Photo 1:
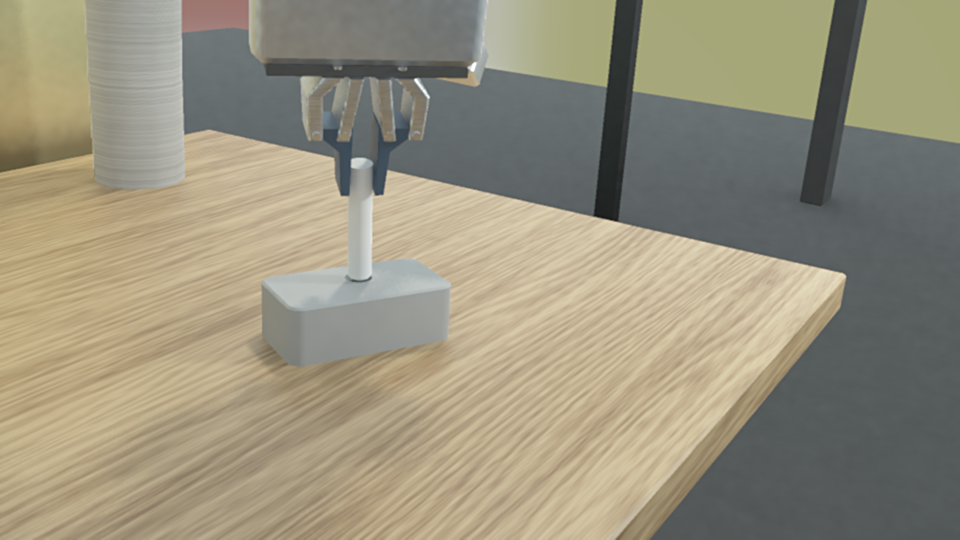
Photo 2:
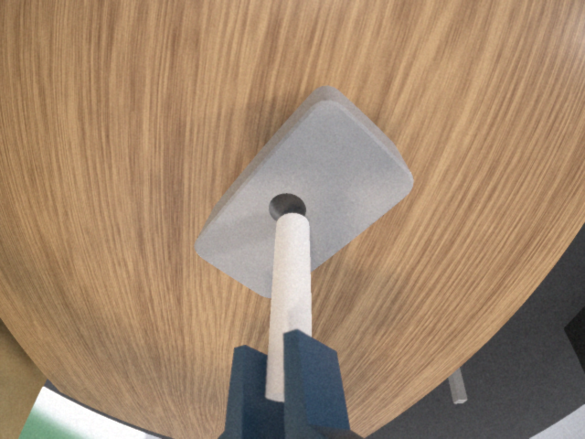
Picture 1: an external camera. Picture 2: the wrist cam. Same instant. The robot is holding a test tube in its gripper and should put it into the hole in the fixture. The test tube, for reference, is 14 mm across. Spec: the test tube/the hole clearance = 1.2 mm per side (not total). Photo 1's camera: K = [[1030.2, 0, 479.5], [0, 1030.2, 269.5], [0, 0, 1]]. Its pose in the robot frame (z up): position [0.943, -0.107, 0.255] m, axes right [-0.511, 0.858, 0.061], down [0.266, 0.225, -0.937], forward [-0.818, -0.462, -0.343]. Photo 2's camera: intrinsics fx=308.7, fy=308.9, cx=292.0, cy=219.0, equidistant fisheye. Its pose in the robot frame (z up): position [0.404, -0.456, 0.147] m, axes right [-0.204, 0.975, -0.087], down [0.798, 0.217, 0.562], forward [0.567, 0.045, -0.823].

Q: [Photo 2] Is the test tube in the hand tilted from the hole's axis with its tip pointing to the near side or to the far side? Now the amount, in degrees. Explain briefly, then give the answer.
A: Tip at (292, 223)
30 mm back along its center line: (291, 281)
If it were straight, that would be at (285, 271)
The difference has a component of 9.9 px to the far side
At about 1.94 px/mm, that's 9.9 / 1.94 = 5.1 mm
Its rear end leans asin(5.1 / 30) = 10° that way, so its tip points to the near side
Final answer: 10 degrees to the near side
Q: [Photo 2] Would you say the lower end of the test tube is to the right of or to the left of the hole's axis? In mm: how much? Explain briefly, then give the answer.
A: Tip at (292, 223), hole at (287, 209)
Gap along the axis ≈ 3.7 mm
Pushed straight in, it lands at (293, 218)
Its miss has a component of 7.6 px right
Scale that way ≈ 2.29 px/mm
Offset = 7.6 / 2.29 = 3.3 mm
Final answer: 3.3 mm right
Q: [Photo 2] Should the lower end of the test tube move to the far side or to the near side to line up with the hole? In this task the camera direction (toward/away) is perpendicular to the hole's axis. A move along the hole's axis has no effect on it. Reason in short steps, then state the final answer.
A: Photo 2: tip at (292, 223), hole at (287, 209)
Photo 1: tip at (359, 274), hole at (358, 277)
Let g be the gap along the axis, d the offset away from photo 2's camera, and s the offset to the right in photo 2
s ≈ 3.3 mm
In photo 2 it looks 5.4 mm out along the axis: 0.54 g + 0.84 d - 0.02 s = 5.4
In photo 1 it looks 1.6 mm out along the axis: 0.94 g - 0.3 d - 0.19 s = 1.6
Solving: g = 3.7 mm, d = 4.1 mm
Final answer: near side
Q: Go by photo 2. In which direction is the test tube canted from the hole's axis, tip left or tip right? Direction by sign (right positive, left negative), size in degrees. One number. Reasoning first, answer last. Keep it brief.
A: Tip at (292, 223)
30 mm back along its center line: (291, 281)
If it were straight, that would be at (285, 271)
The difference has a component of 7.9 px right
At about 2.77 px/mm, that's 7.9 / 2.77 = 2.9 mm
Its rear end leans asin(2.9 / 30) = 6° that way, so its tip points left
Final answer: -6
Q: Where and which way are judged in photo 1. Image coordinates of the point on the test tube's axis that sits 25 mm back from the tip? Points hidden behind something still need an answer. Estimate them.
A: (359, 238)
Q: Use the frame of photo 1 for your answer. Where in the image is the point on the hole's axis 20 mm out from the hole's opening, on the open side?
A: (359, 245)
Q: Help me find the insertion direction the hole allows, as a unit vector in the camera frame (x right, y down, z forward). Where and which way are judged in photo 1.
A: [-0.06, 0.94, 0.34]
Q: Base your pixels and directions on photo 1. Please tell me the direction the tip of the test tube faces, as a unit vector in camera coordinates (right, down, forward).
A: [-0.07, 0.85, 0.52]
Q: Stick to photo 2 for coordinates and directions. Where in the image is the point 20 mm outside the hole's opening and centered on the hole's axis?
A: (282, 237)
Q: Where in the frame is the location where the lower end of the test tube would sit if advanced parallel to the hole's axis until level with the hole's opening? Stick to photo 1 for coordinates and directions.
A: (359, 280)
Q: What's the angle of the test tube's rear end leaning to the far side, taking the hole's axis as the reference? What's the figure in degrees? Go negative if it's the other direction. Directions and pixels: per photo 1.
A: -11
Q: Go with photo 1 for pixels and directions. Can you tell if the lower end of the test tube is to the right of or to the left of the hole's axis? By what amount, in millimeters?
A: 0.5 mm right
